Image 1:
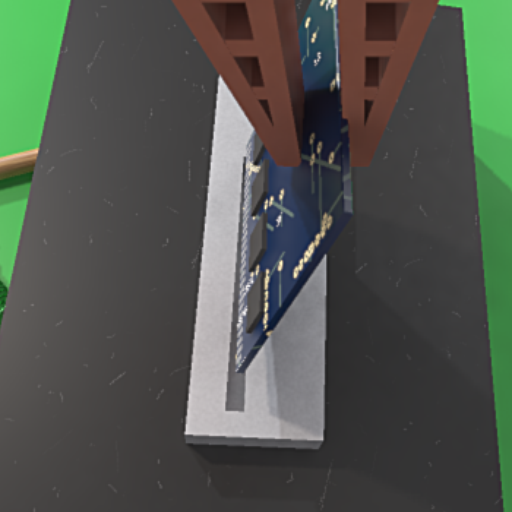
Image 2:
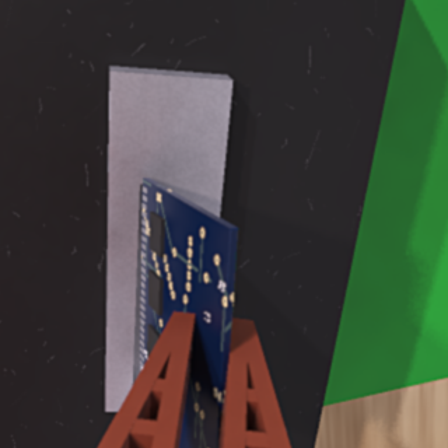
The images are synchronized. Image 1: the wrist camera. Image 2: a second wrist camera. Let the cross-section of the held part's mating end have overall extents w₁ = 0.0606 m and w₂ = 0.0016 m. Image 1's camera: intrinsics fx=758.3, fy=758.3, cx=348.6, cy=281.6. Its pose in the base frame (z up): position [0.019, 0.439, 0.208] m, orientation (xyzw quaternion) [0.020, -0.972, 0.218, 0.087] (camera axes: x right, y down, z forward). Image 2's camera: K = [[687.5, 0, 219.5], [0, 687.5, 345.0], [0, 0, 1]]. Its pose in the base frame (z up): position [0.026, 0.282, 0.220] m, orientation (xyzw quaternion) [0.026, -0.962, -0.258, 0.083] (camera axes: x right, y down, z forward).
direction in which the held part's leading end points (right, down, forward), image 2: [-0.38, -0.37, 0.85]
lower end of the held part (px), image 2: [143, 296]
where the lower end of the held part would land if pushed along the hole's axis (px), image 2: [142, 287]
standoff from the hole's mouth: 5 mm
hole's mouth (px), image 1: [243, 274]
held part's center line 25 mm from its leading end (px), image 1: [282, 179]

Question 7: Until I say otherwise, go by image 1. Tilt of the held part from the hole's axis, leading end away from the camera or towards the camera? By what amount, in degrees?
8.5 deg towards

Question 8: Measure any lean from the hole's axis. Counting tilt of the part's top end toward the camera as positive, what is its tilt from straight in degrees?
-8.5°
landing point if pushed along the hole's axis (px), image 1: [243, 259]
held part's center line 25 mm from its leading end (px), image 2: [174, 329]

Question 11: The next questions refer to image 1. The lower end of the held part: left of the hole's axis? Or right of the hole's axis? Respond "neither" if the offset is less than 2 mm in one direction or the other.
neither
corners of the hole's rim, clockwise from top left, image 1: [243, 156], [260, 158], [244, 411], [224, 410]

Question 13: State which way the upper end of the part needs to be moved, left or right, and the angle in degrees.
Left, 12.6 degrees

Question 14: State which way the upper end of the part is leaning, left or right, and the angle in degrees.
Right, 12.6 degrees
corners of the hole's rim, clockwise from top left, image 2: [139, 184], [155, 184], [145, 396], [132, 396]
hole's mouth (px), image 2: [143, 299]

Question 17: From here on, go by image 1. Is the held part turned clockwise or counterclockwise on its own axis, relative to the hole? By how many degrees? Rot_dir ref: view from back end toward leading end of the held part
0.0 deg

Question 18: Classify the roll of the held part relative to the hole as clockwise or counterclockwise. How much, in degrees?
0.0 deg
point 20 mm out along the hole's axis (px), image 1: [249, 231]

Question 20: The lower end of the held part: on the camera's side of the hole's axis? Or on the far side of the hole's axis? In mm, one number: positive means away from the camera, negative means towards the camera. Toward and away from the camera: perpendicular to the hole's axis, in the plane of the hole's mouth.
4

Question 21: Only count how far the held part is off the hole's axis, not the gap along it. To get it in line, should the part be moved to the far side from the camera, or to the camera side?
To the camera side, 4 mm.
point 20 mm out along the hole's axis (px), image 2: [147, 335]
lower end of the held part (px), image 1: [245, 248]

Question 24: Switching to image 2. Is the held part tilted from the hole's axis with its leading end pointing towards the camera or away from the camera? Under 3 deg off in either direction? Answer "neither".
away

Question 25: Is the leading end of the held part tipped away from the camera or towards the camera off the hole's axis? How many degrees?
5.9 deg away
